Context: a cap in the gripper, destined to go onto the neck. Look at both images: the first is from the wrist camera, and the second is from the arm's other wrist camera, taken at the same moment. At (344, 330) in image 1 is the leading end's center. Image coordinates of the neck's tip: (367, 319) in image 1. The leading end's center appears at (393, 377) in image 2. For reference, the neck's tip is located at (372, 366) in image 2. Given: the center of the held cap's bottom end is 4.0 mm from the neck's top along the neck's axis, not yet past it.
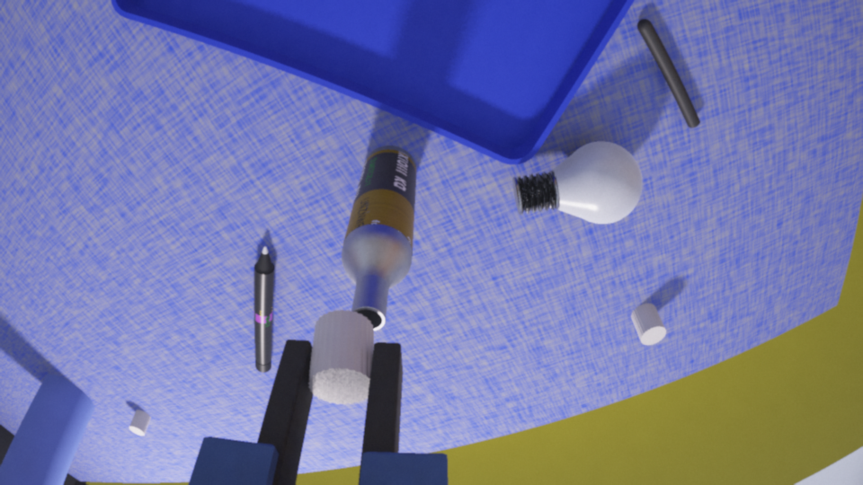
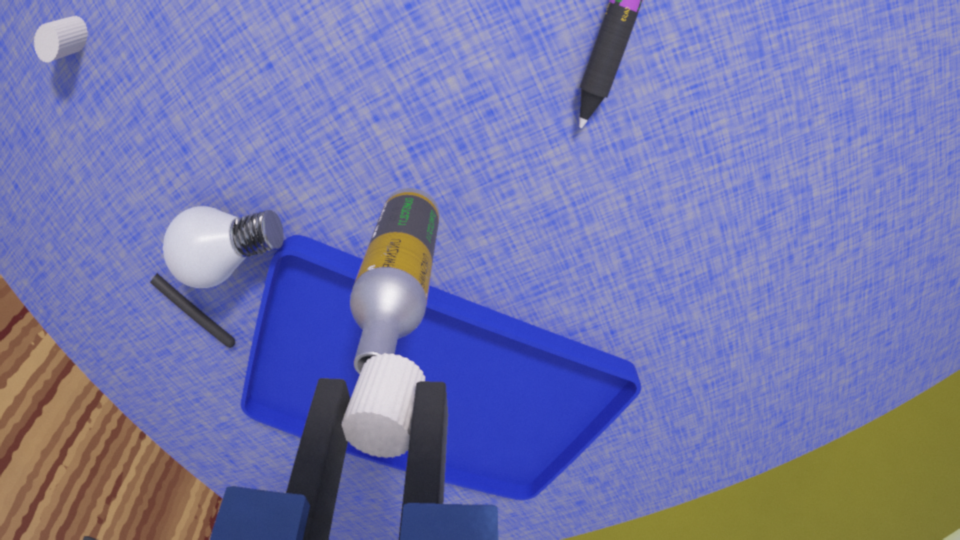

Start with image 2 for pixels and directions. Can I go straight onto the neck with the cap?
No. Tilt the cap's back end 5° right, pivoting on its leading end. Move the cap 6.1 mm left and 1.9 mm farther from the camera. Then guide it straight on.

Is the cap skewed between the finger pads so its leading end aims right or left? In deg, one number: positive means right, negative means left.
+5
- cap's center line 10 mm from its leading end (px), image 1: (342, 358)
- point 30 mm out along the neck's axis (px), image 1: (356, 409)
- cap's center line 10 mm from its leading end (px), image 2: (384, 406)
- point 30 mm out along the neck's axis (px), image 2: (351, 458)
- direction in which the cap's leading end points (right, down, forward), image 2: [0.09, -0.53, 0.84]
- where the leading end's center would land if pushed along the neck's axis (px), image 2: (395, 367)
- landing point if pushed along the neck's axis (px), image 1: (346, 319)
